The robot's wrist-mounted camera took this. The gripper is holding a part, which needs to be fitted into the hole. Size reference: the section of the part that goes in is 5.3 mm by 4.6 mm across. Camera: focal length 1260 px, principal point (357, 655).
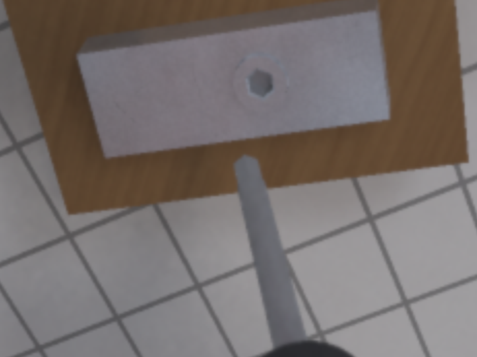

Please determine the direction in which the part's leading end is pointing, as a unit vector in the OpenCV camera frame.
[-0.16, -0.66, 0.74]
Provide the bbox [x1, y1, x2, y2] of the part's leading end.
[233, 154, 259, 180]
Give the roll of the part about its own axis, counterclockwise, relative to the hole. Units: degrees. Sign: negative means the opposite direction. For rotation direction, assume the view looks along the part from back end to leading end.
0
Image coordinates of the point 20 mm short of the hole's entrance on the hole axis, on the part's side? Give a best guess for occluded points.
(251, 115)
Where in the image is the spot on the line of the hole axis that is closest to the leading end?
(231, 186)
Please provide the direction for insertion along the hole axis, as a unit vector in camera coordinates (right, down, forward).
[0.04, -0.67, 0.74]
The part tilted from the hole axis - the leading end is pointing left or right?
Left
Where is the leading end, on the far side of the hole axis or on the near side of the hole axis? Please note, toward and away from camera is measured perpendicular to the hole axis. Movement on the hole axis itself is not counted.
Near side
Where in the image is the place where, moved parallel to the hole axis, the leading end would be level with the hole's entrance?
(273, 68)
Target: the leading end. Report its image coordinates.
(246, 167)
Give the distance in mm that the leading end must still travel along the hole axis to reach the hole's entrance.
59 mm
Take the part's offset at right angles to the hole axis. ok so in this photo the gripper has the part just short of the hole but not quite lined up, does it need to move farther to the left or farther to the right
farther to the left
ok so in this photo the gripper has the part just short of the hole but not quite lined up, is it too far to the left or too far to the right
too far to the right
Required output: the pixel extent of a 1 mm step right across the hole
4.5
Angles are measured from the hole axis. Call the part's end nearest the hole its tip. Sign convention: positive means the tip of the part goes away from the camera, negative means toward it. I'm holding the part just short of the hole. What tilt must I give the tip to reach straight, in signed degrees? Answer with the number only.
-4
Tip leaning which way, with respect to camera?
Away from the camera.
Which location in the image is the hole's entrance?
(260, 84)
